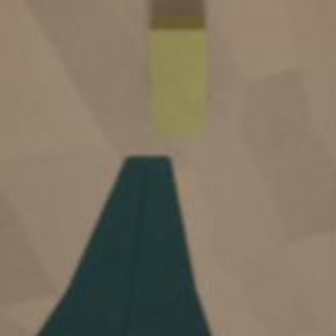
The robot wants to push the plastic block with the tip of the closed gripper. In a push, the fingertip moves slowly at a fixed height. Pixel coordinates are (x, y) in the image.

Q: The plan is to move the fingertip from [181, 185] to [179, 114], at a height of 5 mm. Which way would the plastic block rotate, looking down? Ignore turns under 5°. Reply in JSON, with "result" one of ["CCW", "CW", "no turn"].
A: {"result": "no turn"}
